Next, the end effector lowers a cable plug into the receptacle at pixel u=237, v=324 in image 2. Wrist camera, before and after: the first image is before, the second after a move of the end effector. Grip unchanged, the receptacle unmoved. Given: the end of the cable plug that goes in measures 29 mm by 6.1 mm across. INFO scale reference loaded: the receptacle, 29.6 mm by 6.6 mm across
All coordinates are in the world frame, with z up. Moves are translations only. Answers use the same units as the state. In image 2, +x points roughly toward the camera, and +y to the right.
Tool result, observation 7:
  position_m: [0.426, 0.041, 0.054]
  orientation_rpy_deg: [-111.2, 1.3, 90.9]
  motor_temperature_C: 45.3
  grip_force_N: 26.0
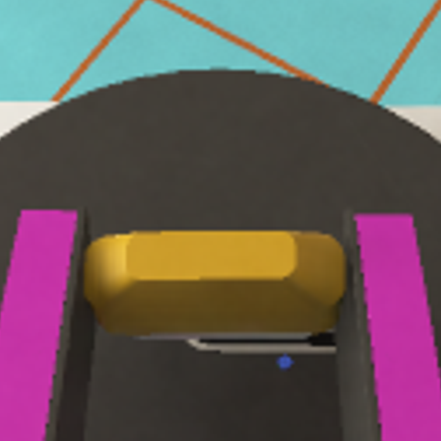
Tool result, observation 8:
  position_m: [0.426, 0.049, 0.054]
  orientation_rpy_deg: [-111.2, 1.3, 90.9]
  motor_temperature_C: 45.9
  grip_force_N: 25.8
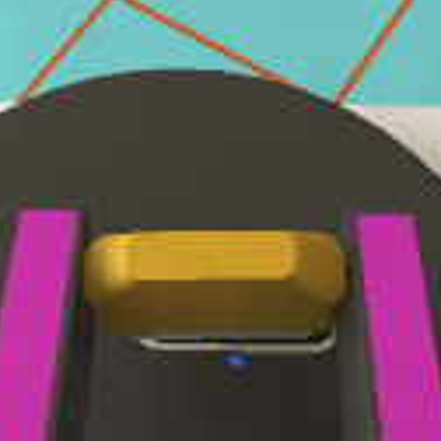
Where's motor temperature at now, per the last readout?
45.9 C
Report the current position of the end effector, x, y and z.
[0.426, 0.049, 0.054]
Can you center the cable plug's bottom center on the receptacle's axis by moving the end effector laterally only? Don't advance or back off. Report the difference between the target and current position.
[-0.002, 0.002, 0.000]
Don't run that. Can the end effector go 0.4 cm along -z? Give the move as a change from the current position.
[0.000, 0.000, -0.004]
